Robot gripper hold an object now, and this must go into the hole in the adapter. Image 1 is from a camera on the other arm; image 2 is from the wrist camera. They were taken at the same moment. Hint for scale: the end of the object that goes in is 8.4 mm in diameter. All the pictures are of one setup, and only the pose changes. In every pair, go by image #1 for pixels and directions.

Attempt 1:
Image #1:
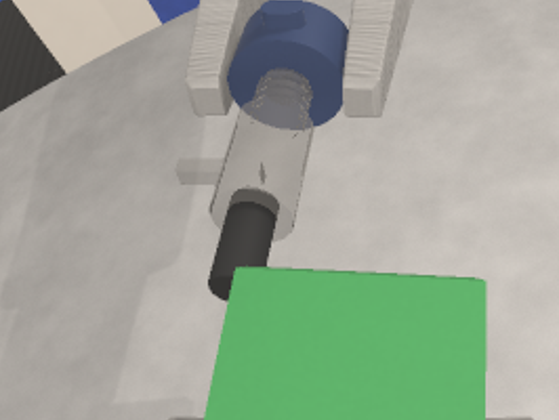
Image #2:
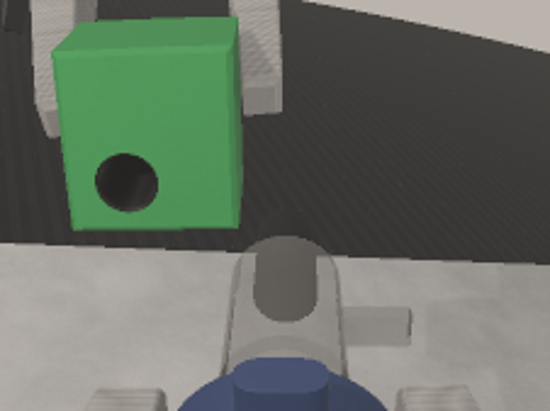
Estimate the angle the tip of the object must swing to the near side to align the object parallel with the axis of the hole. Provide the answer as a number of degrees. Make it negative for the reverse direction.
0
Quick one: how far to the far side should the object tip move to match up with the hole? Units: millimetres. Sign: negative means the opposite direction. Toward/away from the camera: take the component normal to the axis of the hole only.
-7.7
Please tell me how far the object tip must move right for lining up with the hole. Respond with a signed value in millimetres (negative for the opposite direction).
24.5
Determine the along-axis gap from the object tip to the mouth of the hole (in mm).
11.4 mm

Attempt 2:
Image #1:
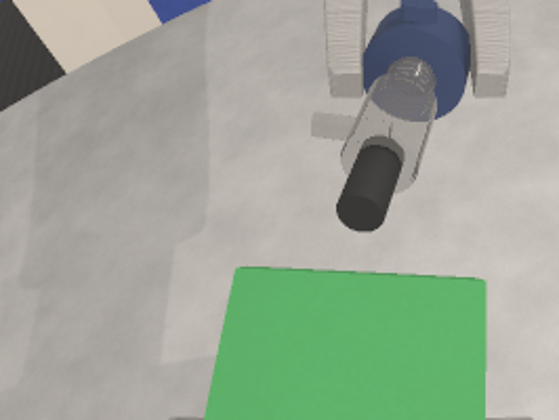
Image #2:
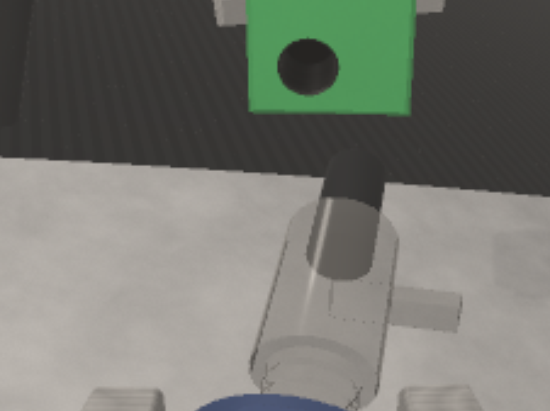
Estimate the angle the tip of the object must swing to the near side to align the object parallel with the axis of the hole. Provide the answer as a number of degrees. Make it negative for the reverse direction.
-10
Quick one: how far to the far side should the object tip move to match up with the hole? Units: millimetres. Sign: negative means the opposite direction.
-5.4
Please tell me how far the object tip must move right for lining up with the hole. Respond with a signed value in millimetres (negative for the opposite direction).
7.1
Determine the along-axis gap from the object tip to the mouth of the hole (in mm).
28.4 mm
